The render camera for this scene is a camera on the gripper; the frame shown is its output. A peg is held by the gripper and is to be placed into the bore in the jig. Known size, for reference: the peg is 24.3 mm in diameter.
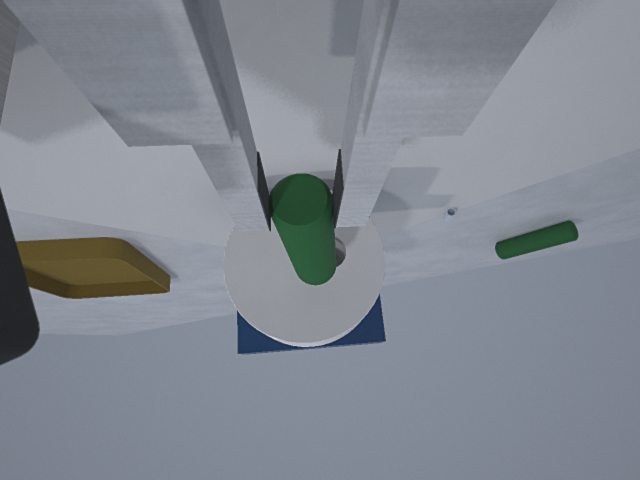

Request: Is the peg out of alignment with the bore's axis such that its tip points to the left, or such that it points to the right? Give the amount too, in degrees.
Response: right, 3°
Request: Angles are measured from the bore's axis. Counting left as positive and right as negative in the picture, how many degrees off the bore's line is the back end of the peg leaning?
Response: 3°
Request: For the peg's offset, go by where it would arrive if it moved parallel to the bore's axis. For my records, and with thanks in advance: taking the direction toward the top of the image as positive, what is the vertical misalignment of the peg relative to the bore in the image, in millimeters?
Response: -18.0 mm
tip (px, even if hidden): [315, 265]
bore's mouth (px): [328, 251]
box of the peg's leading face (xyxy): [298, 249, 333, 282]
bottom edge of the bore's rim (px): [328, 269]
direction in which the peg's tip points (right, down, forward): [0.05, 0.33, 0.94]
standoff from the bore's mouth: 33.1 mm
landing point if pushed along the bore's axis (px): [316, 277]
